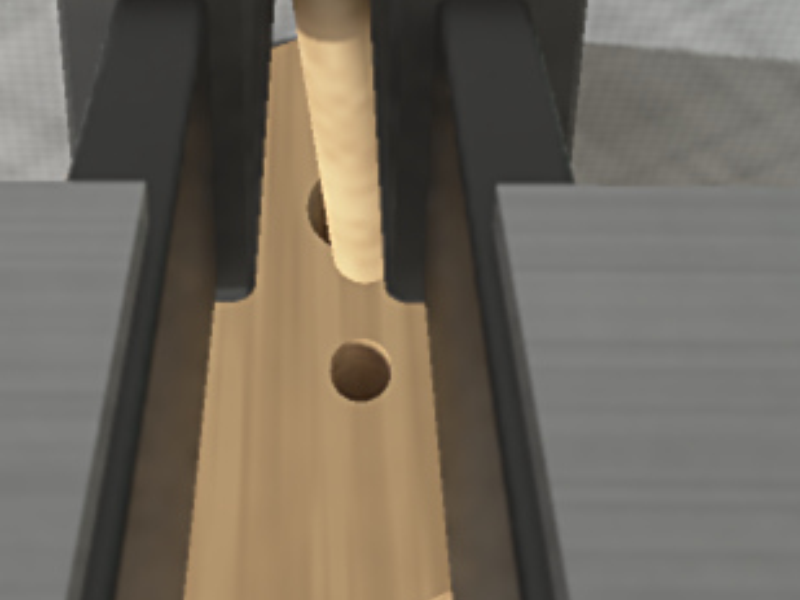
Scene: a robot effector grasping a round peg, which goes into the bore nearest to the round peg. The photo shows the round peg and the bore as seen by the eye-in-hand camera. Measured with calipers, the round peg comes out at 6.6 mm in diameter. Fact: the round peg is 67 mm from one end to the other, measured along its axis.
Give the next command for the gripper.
Tilt the round peg's rear end 3 deg right, pivoting on its tip. Shift the round peg 1 mm left. Then push it straight in.
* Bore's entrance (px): (360, 369)
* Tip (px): (366, 250)
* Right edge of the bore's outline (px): (391, 368)
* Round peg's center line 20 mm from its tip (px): (349, 124)
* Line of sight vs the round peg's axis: 31 deg
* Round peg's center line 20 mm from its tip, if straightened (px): (361, 130)
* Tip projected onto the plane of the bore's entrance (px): (371, 366)
